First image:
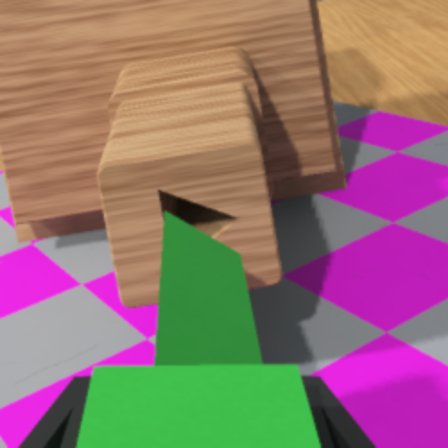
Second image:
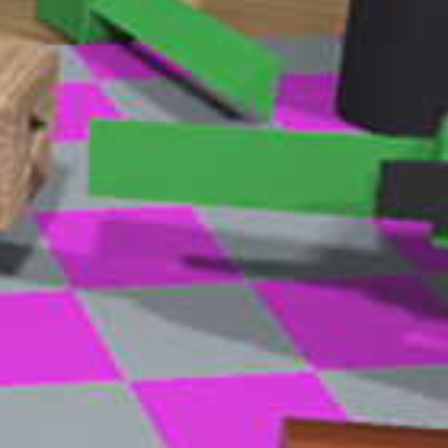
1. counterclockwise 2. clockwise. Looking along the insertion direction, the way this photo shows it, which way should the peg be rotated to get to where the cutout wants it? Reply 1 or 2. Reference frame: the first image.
1

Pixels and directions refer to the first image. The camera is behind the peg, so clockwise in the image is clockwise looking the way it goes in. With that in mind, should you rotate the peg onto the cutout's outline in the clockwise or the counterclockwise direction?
Rotate it in the counterclockwise direction.

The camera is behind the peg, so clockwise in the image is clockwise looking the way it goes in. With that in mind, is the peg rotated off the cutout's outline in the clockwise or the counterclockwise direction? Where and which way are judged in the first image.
It's rotated off in the clockwise direction.

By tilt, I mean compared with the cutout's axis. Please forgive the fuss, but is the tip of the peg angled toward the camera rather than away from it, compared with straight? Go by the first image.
No

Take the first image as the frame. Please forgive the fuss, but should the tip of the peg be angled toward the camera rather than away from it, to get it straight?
Yes

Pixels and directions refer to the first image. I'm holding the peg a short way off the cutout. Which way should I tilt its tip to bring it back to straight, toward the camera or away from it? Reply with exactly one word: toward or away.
toward
